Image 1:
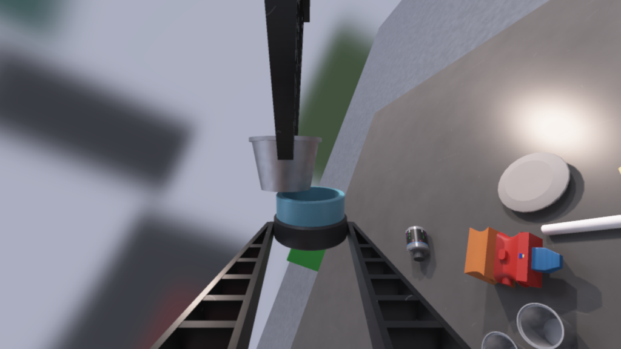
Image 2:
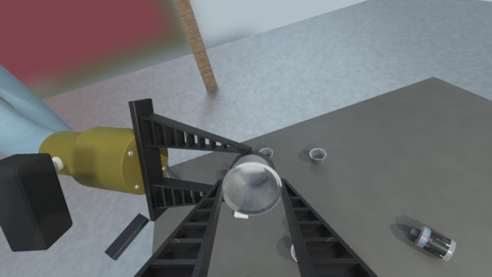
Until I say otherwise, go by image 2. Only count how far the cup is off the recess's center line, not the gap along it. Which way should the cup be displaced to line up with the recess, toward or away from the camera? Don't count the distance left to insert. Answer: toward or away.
away
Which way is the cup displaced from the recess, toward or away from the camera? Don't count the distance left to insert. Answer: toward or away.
toward
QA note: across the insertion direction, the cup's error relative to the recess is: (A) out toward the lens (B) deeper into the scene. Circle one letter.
A
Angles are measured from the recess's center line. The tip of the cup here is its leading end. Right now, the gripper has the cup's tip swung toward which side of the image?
Left
